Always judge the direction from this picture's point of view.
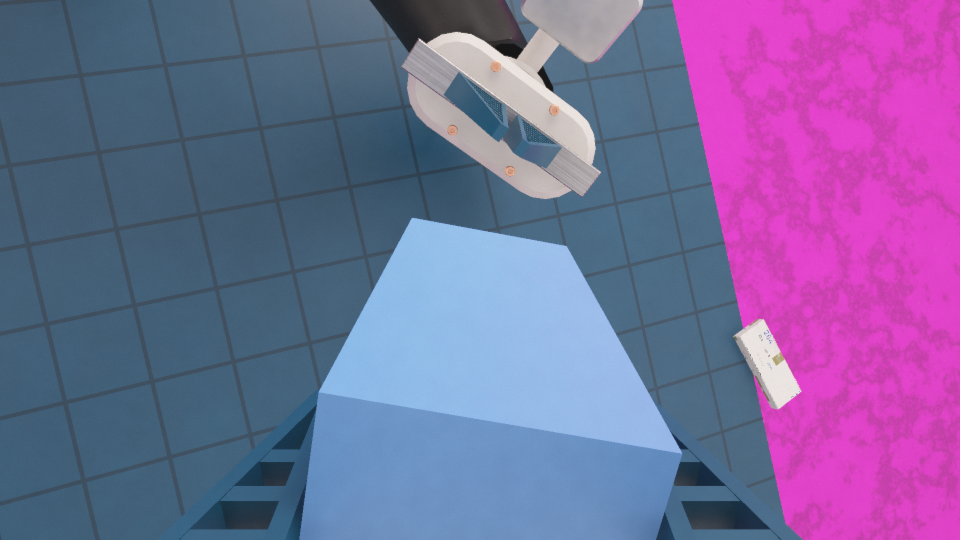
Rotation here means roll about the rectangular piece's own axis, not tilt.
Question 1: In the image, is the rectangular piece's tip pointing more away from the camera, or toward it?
Away
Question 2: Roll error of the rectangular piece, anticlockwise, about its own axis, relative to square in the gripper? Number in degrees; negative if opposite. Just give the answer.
-11
